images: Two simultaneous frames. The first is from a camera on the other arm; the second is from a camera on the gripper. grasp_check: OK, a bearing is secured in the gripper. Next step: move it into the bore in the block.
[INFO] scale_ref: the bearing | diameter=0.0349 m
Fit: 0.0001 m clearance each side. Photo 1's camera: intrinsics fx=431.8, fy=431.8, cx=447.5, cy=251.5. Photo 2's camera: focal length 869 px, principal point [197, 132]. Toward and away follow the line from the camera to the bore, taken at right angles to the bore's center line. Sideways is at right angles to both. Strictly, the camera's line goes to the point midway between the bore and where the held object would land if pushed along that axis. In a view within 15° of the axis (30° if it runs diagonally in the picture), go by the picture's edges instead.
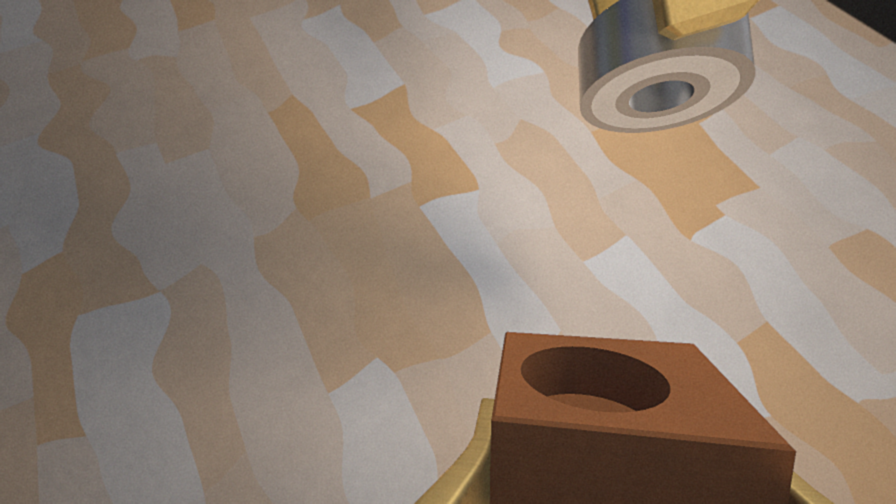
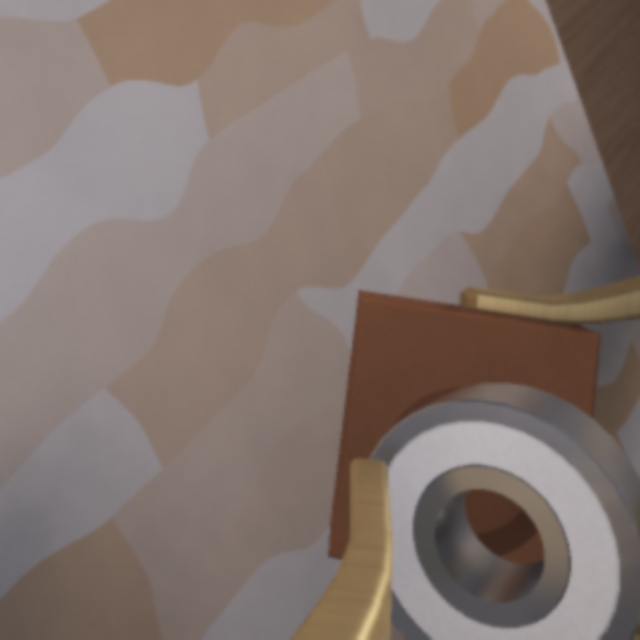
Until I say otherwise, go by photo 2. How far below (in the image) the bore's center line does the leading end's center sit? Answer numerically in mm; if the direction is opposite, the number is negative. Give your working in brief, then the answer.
Leading end at [513, 512], bore at [467, 472]
Gap along the axis ≈ 66.1 mm
Pushed straight in, it lands at [456, 413]
Its miss has a component of 59.0 px up in the image
Scale that way ≈ 4.87 px/mm
Offset = 59.0 / 4.87 = 12.1 mm
So: -12.1
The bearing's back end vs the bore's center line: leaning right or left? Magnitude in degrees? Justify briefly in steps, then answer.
Leading end at [513, 512]
10 mm back along its center line: [497, 533]
If it were straight, that would be at [527, 537]
The difference has a component of 29.7 px left
At about 8.19 px/mm, that's 29.7 / 8.19 = 3.6 mm
Its back end leans asin(3.6 / 10) = 21° that way, so its leading end points right
So: Left, 21°
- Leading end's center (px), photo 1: [660, 97]
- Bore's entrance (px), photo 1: [591, 374]
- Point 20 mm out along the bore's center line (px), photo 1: [596, 296]
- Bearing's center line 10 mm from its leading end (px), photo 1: [657, 57]
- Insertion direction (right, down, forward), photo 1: [0.00, 0.98, 0.18]
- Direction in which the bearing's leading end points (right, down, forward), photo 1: [-0.02, 0.98, -0.19]
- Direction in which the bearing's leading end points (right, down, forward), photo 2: [0.52, 0.10, 0.85]
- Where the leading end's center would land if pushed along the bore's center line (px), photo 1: [638, 371]
